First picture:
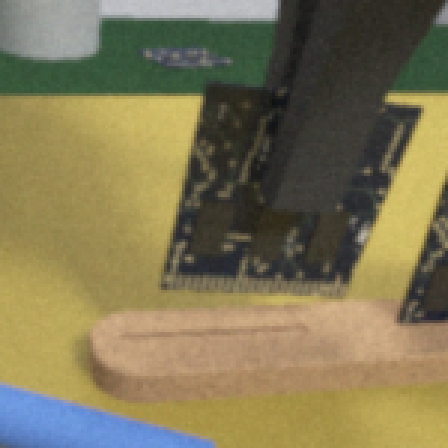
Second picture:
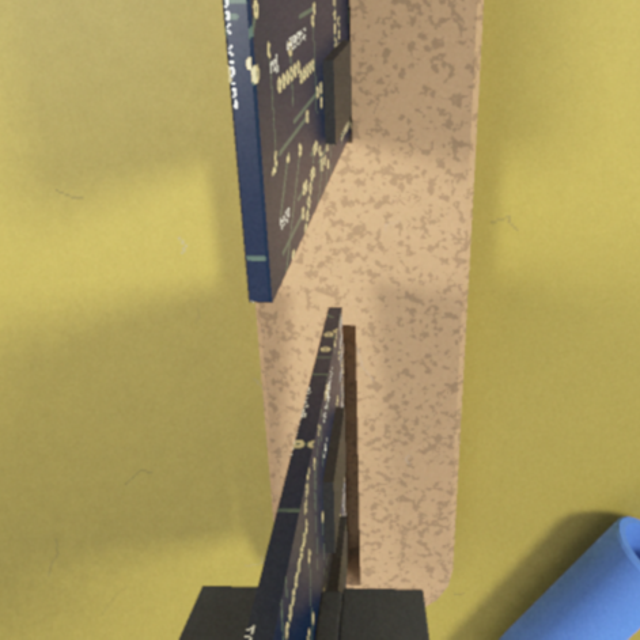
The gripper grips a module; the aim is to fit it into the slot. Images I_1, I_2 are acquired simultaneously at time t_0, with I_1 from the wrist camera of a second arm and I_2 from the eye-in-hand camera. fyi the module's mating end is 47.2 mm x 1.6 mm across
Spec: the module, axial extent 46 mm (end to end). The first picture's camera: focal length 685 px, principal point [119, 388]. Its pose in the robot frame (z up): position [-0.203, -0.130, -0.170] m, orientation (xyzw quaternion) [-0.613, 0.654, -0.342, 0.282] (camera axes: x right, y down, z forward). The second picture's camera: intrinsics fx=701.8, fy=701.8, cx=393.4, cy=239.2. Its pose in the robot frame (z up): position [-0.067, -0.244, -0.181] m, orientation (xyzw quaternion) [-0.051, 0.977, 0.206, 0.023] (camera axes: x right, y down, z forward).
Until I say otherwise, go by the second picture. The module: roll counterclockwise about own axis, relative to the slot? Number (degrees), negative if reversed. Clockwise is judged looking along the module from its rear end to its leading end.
+0.1
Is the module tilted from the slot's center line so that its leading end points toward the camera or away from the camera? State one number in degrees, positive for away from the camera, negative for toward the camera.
+6.1
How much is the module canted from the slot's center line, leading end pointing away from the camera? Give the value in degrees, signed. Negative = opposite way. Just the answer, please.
+6.1
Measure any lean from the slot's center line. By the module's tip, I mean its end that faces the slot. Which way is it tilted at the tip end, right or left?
left
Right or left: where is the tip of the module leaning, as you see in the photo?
left
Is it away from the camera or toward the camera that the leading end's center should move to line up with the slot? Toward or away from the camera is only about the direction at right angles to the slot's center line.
away
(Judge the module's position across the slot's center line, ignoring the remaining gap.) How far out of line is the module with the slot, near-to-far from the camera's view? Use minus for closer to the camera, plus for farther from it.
-8.1 mm
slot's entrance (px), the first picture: [215, 331]
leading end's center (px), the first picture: [254, 291]
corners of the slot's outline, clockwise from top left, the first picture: [119, 334], [304, 324], [308, 329], [121, 339]
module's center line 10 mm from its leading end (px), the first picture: [266, 255]
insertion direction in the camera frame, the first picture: [-0.05, 0.79, 0.61]
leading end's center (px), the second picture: [338, 476]
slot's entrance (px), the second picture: [349, 467]
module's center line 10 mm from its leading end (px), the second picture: [331, 531]
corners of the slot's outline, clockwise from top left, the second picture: [336, 324], [356, 325], [360, 585], [344, 584]
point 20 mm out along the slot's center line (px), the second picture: [329, 583]
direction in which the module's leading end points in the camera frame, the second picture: [0.01, -0.31, 0.95]
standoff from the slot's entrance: 10.9 mm
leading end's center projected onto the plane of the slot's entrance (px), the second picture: [349, 422]
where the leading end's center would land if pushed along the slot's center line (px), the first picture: [247, 330]
